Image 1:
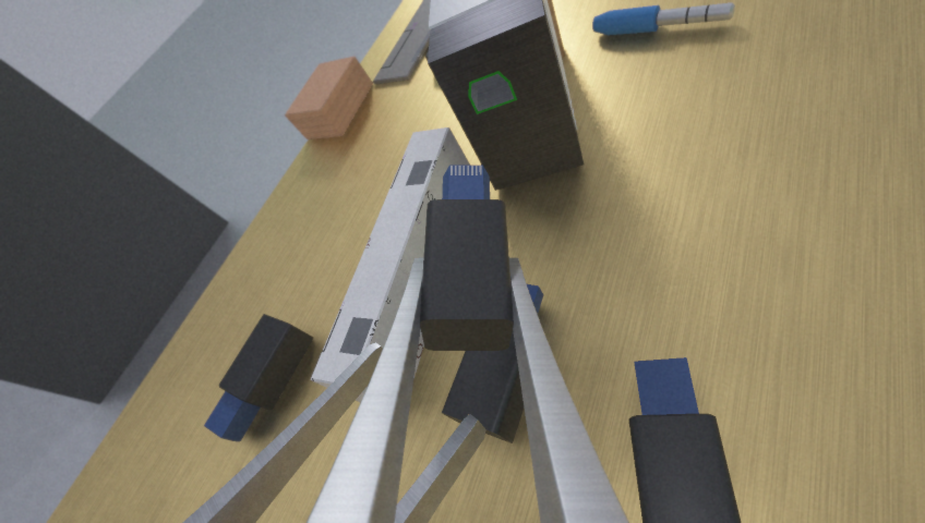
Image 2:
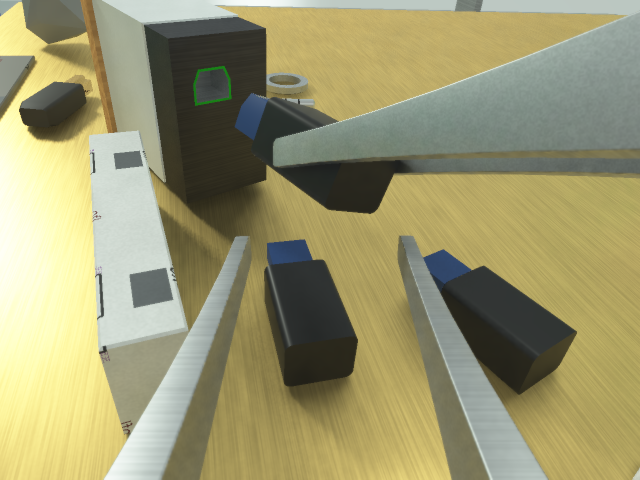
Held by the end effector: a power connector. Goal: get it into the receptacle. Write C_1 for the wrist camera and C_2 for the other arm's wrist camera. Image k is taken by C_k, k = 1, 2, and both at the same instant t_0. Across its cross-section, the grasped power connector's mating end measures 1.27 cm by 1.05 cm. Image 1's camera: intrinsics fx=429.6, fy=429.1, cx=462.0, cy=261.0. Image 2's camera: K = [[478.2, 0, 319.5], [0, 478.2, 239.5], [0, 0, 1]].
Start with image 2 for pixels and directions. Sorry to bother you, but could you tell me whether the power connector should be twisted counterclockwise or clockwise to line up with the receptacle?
Counterclockwise
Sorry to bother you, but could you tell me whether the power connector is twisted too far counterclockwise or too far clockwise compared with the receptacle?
Clockwise
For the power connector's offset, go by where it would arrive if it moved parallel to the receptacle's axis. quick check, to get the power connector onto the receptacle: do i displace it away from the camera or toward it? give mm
away from the camera, 8.5 mm
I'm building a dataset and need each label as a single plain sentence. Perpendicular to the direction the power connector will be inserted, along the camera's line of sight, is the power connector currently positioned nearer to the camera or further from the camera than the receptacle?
It is positioned nearer to the camera.
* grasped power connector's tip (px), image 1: [466, 178]
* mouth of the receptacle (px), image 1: [490, 92]
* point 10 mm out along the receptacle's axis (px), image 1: [491, 111]
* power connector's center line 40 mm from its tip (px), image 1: [466, 307]
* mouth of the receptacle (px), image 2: [212, 85]
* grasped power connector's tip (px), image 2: [257, 113]
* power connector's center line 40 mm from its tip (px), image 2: [345, 169]
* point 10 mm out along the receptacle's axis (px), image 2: [225, 93]
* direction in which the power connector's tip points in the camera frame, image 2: [-0.61, -0.50, 0.62]
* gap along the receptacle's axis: 41.9 mm
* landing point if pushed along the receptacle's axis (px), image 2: [193, 73]
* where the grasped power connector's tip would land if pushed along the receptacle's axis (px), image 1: [465, 86]
